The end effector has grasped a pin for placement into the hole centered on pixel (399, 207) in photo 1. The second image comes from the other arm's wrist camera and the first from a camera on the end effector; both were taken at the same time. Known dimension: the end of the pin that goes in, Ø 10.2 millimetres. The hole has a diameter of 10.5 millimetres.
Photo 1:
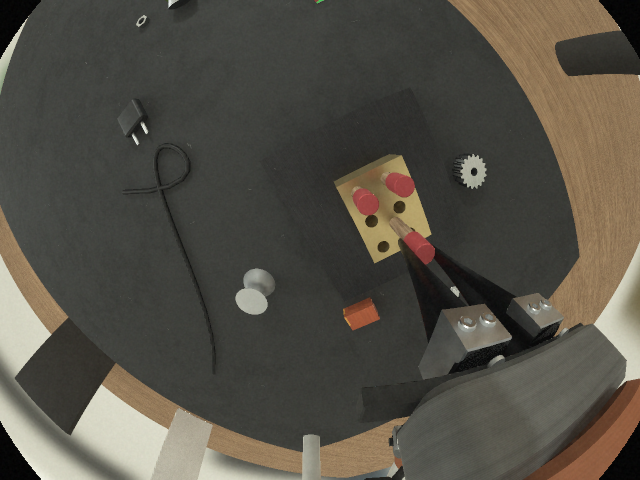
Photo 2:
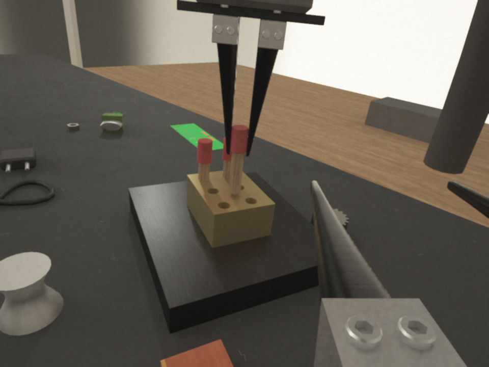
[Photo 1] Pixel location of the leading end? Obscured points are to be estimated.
(394, 222)

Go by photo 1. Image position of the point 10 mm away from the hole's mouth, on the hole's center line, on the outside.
(403, 210)

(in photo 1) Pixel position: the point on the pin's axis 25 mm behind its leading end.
(405, 233)

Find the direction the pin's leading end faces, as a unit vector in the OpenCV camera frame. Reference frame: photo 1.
[0.01, -0.37, 0.93]

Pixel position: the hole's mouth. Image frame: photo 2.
(238, 187)

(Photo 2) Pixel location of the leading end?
(234, 192)

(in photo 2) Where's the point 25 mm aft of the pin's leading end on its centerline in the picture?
(236, 166)

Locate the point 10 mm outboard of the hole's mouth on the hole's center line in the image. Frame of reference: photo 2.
(239, 177)

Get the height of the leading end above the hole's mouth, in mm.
1 mm

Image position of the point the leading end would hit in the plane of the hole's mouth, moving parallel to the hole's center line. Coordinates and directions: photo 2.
(234, 193)

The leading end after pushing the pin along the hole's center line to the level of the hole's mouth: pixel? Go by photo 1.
(394, 221)

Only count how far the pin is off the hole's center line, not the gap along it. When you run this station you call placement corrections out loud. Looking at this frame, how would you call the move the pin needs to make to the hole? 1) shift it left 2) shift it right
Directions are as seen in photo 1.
2

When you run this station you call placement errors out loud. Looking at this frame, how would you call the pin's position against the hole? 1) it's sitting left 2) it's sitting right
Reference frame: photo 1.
1

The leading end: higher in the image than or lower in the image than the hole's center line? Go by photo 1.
lower

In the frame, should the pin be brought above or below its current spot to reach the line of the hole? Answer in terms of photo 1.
Above
